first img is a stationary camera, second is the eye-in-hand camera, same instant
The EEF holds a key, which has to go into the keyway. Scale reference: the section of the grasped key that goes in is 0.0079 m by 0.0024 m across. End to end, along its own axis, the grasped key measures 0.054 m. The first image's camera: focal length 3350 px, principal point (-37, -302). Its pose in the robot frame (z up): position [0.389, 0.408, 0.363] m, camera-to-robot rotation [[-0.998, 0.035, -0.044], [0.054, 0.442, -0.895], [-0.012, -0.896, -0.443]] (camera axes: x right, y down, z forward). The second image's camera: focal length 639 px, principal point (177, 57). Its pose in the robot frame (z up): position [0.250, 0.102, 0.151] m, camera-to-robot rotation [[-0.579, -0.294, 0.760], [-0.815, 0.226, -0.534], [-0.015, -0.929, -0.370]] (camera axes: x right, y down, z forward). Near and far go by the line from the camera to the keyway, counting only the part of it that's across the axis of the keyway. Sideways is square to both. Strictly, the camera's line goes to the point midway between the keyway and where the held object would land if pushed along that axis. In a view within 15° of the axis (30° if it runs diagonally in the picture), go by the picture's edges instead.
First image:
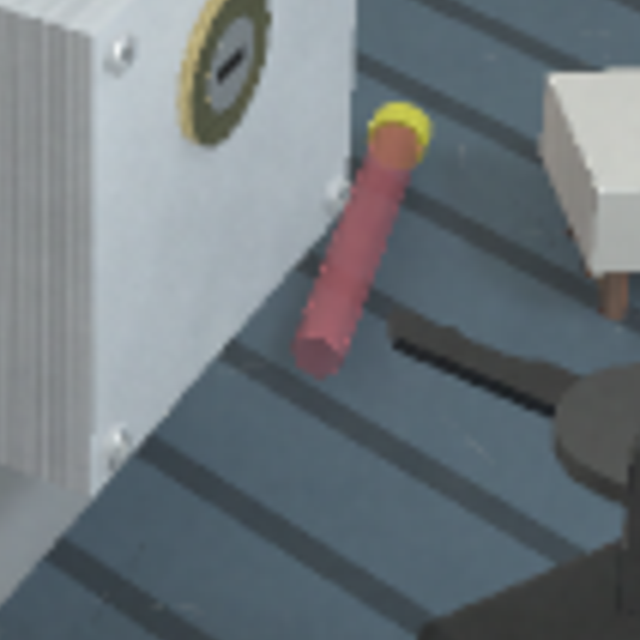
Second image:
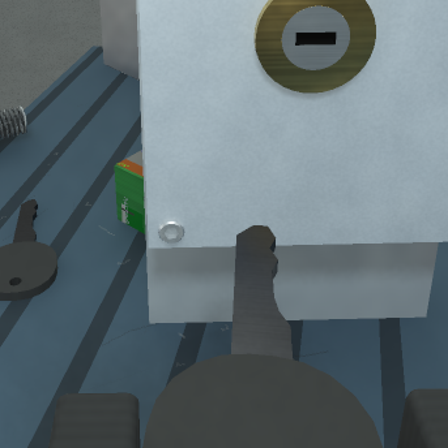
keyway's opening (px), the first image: (231, 64)
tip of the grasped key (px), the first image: (390, 320)
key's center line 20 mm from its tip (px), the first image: (518, 376)
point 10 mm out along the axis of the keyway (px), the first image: (294, 83)
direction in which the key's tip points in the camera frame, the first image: [-0.78, -0.27, 0.57]
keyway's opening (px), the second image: (315, 38)
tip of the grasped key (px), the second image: (260, 231)
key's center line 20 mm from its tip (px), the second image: (261, 320)
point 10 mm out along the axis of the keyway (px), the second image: (327, 56)
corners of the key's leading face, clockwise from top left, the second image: (253, 224), (267, 225), (267, 237), (252, 236)
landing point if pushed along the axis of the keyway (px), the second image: (239, 137)
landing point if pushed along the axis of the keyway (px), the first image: (178, 248)

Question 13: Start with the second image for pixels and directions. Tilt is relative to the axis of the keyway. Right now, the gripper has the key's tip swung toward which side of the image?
Right

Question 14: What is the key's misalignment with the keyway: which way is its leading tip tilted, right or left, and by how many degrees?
Right, 7 degrees

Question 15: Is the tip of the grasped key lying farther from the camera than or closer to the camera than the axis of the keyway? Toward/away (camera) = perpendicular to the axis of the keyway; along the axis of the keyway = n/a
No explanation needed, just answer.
farther

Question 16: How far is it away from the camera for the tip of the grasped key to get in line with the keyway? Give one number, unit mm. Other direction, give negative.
-15.5

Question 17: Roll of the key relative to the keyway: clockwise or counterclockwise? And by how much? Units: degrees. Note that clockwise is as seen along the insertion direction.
1 degree clockwise

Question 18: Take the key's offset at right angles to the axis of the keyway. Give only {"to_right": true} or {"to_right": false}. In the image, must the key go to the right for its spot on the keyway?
{"to_right": true}

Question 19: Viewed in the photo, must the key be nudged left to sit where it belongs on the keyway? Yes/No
No

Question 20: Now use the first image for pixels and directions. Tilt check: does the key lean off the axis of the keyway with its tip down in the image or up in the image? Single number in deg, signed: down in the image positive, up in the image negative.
-4

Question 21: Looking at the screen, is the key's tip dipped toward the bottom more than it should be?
No
